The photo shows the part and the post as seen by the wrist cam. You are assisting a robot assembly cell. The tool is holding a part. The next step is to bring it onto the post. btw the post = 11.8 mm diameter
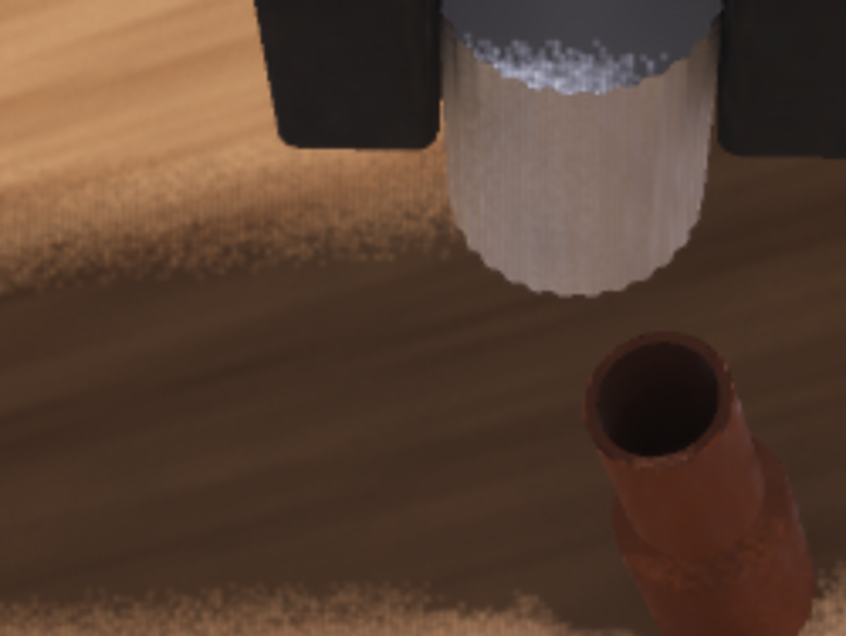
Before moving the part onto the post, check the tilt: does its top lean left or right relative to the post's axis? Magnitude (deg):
13° right
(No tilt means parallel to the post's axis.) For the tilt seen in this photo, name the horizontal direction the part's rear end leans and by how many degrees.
Right, 13°
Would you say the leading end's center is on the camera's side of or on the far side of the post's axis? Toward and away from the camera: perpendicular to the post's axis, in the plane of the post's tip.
Far side
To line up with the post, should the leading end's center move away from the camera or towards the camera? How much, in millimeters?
1 mm towards
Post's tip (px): x=657, y=399
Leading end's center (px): x=576, y=186
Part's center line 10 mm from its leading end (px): x=578, y=88
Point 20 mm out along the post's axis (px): x=608, y=272
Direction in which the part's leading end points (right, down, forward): [0.01, 0.33, 0.94]
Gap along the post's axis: 29 mm
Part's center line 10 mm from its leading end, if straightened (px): x=542, y=99
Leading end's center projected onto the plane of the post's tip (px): x=653, y=385
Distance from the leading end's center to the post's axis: 1 mm
